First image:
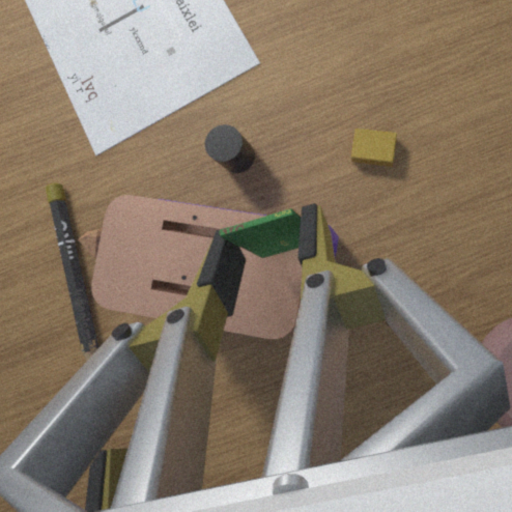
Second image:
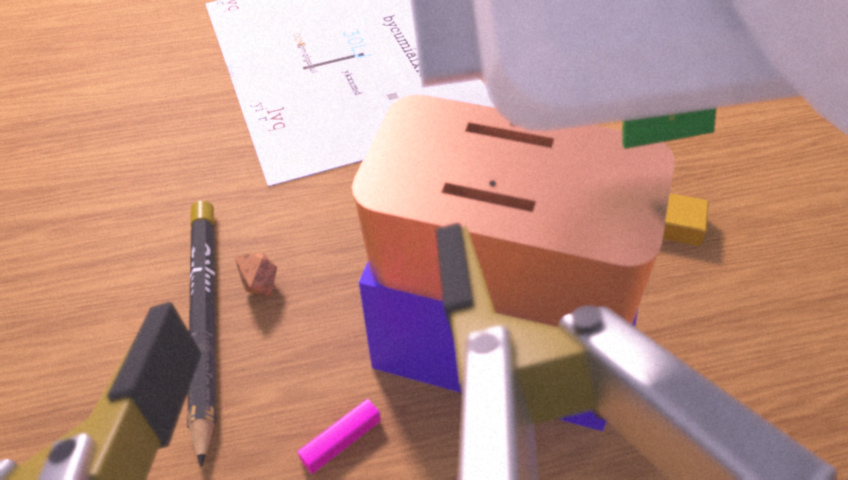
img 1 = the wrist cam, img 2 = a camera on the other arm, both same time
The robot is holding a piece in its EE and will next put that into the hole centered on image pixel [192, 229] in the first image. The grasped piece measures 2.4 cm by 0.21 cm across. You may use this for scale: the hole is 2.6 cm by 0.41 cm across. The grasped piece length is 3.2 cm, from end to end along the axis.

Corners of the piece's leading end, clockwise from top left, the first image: (261,253), (322,236), (323,241), (262,258)
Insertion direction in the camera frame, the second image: [0.06, 0.58, 0.82]
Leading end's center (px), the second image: (667,139)
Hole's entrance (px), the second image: (509,134)
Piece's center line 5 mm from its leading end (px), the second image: (668,123)
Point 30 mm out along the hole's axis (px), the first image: (153,227)
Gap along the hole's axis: 10 mm
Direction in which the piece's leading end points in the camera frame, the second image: [0.17, 0.77, 0.62]
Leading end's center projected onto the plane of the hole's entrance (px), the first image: (297,247)
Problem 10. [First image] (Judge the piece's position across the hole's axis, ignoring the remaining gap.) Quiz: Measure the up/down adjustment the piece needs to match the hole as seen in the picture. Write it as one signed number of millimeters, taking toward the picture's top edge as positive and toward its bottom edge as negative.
+6 mm
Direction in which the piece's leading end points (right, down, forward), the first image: [0.25, 0.33, 0.91]
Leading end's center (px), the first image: (292,247)
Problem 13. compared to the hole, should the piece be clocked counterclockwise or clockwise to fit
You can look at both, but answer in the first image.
clockwise
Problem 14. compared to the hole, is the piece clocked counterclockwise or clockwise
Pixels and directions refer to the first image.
counterclockwise
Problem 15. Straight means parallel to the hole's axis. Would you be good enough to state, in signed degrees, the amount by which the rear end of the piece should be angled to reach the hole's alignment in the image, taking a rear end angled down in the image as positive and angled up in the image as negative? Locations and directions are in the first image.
+14.3°
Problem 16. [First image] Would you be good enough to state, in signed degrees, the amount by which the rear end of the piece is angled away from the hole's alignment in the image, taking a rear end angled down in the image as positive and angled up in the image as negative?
-14.3°
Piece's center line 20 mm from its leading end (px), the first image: (270,232)
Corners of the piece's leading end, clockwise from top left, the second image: (622,145), (711,129), (714,133), (624,149)
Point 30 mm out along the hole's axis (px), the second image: (513,54)
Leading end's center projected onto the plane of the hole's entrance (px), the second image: (660,164)
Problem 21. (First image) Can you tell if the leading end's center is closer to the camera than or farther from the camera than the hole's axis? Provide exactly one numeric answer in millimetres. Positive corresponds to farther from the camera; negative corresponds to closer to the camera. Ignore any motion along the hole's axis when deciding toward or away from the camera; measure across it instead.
-43
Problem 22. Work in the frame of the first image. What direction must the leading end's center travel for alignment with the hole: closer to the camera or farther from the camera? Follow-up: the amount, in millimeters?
43 mm farther
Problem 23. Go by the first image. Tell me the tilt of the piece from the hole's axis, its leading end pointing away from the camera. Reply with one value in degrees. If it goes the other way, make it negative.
-9.5
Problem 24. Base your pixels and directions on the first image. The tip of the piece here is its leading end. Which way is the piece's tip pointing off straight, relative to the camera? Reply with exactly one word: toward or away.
toward
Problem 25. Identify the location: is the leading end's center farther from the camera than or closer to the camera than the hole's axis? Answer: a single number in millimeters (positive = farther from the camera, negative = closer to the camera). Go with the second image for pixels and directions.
-3
